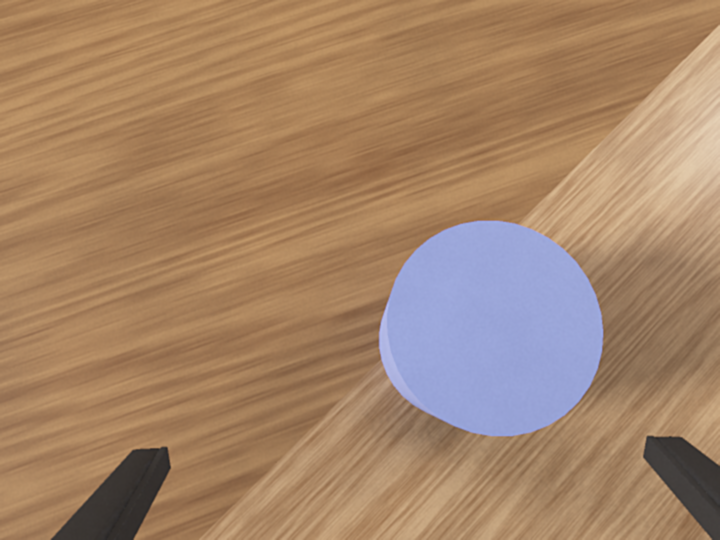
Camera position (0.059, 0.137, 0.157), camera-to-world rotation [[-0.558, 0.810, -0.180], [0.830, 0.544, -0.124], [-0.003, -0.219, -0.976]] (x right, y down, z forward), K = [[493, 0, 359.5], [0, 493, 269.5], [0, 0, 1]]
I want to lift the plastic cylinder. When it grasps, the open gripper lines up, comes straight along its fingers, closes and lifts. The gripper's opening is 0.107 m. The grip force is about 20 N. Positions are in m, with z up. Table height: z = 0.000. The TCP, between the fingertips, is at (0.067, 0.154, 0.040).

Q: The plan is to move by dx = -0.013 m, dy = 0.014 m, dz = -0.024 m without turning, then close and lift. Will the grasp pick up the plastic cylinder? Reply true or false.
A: false
